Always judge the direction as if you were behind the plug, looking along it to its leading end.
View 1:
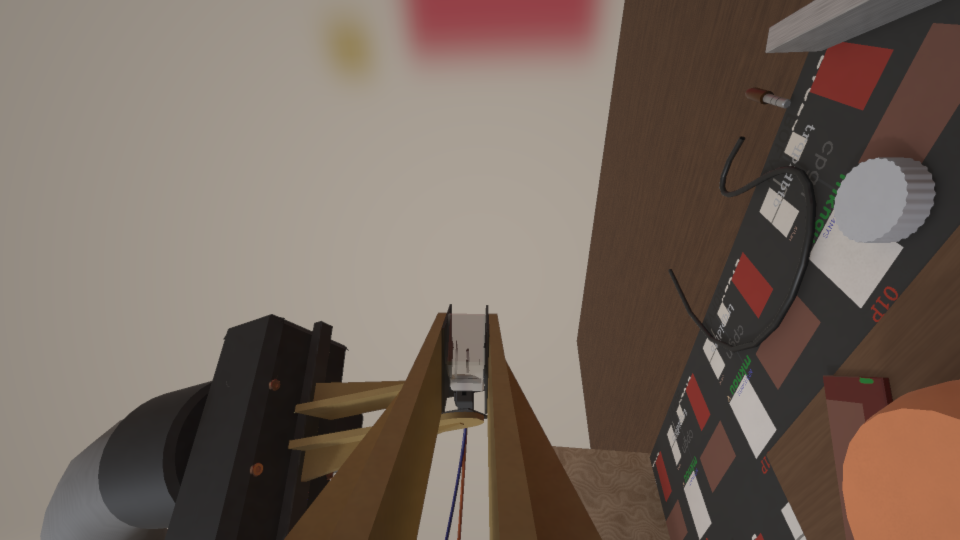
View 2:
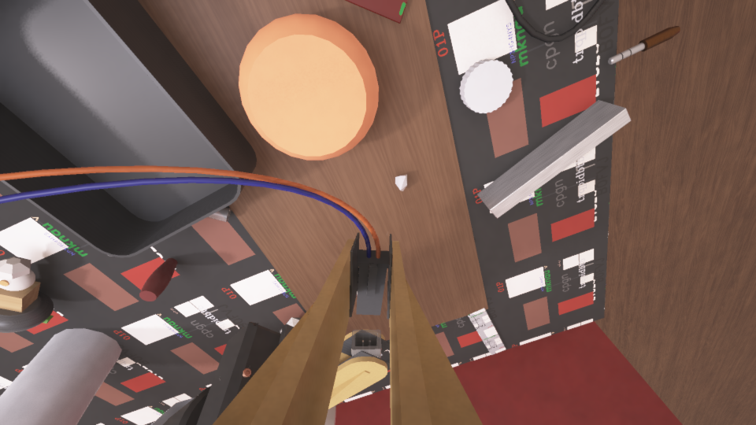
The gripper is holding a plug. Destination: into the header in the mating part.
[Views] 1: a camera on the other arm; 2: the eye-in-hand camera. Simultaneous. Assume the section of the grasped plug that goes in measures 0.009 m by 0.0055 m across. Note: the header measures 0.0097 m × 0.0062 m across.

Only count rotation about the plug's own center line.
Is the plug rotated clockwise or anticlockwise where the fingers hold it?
Anticlockwise
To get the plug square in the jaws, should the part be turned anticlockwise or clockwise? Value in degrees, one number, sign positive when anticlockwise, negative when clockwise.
-3
